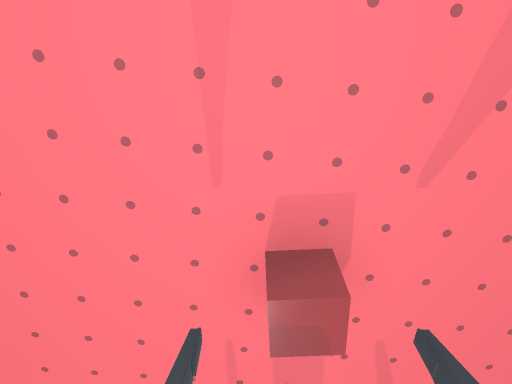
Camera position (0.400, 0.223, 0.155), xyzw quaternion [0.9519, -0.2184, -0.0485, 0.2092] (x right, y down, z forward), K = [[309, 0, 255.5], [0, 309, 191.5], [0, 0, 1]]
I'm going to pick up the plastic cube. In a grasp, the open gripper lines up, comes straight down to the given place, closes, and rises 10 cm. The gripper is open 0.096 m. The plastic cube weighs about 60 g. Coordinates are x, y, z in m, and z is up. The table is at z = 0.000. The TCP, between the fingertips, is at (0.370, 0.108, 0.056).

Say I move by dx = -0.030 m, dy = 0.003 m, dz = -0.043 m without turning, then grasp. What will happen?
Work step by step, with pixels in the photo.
Open fingertips: (166, 285) and (328, 286)
Their height above the table: 0.013 m
Way in: a finger hits the plastic cube at (341, 329).
Answer: A finger hits the plastic cube on the way in.

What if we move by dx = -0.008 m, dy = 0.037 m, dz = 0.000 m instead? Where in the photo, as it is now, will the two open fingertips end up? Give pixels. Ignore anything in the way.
(139, 282) and (373, 283)

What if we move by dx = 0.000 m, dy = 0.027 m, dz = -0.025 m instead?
(182, 255) and (377, 256)
